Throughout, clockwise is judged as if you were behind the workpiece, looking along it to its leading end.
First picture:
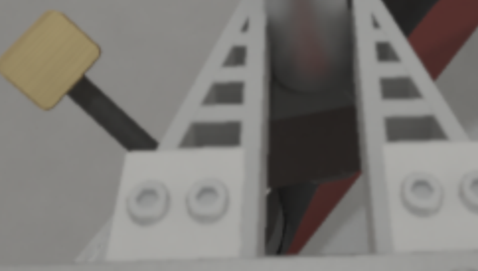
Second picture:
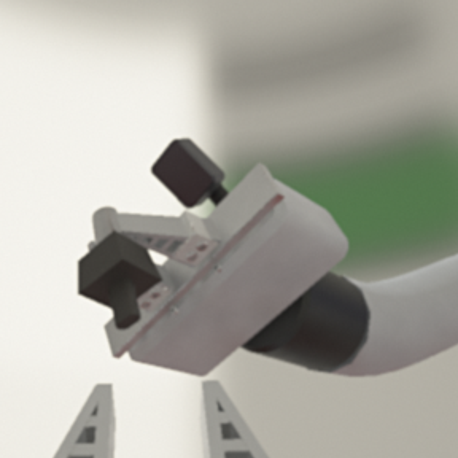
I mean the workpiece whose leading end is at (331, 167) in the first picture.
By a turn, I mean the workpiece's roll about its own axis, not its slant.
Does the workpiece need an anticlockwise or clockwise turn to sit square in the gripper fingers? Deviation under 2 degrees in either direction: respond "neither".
clockwise

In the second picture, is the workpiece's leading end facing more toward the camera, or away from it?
toward
